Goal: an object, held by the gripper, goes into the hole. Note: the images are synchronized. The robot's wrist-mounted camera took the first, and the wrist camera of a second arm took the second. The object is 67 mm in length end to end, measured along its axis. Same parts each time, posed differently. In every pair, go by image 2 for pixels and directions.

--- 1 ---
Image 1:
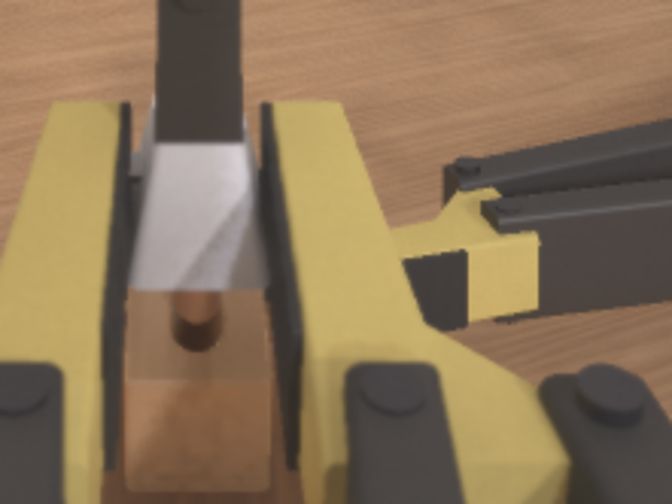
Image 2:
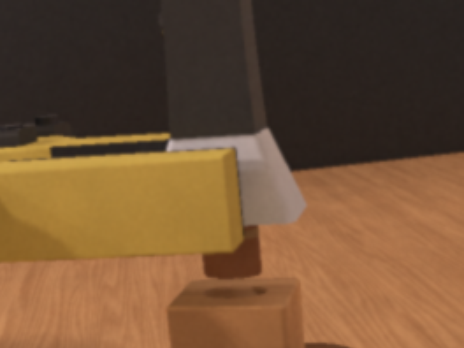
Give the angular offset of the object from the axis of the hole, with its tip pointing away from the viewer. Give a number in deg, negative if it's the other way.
0
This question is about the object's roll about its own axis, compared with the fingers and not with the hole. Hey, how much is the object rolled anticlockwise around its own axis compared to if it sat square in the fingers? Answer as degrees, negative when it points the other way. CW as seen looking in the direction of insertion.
0
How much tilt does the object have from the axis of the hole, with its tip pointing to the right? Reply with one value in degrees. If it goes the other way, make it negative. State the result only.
0
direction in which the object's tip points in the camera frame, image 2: [0.08, 0.95, 0.30]

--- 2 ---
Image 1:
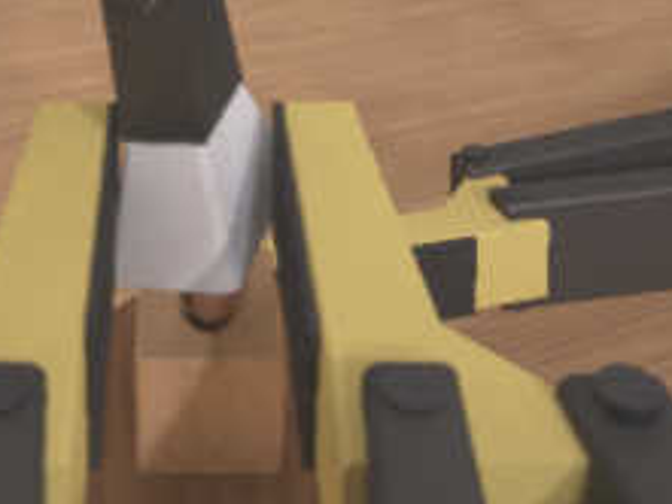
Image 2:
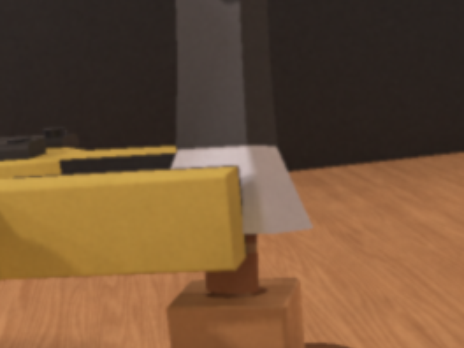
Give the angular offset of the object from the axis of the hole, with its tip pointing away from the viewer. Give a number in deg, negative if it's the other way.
-10
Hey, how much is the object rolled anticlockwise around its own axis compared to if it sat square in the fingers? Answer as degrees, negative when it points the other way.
-20
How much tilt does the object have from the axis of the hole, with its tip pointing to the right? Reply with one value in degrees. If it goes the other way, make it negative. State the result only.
-3
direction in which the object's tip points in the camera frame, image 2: [0.03, 0.99, 0.14]

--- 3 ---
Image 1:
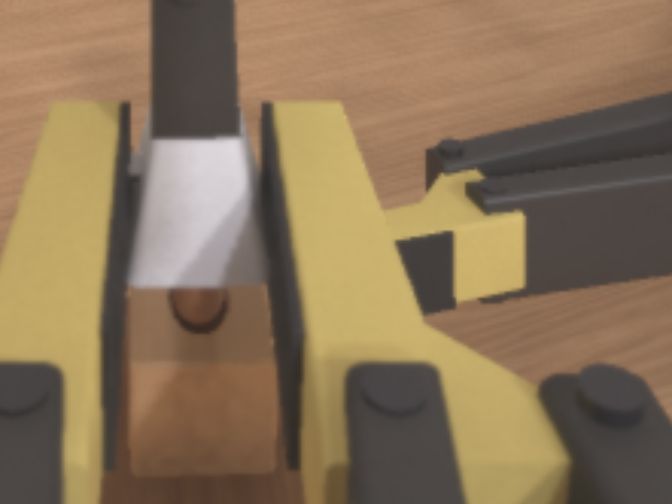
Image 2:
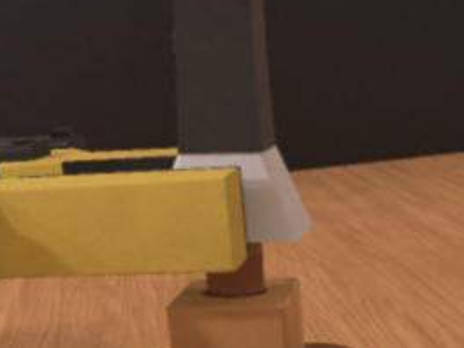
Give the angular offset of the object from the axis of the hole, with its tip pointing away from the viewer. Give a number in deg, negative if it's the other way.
-1
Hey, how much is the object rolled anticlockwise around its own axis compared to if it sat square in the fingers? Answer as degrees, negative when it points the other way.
0
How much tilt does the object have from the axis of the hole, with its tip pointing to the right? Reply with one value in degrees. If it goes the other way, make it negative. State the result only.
-2
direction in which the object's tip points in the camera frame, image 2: [0.05, 0.96, 0.29]

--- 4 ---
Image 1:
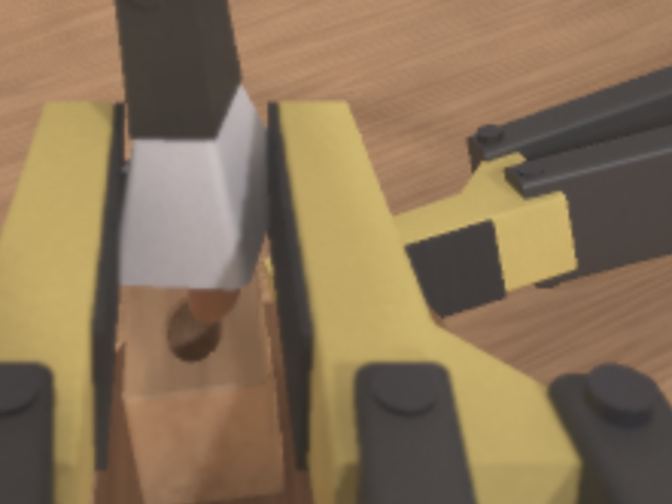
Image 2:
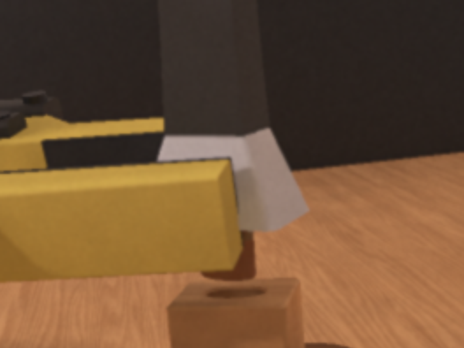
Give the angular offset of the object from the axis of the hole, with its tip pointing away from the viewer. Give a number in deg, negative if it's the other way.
2
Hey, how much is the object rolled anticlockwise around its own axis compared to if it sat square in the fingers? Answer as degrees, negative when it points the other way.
-14
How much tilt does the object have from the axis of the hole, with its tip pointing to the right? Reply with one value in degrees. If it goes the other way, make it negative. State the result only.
-1
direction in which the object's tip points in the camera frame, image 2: [0.06, 0.94, 0.33]
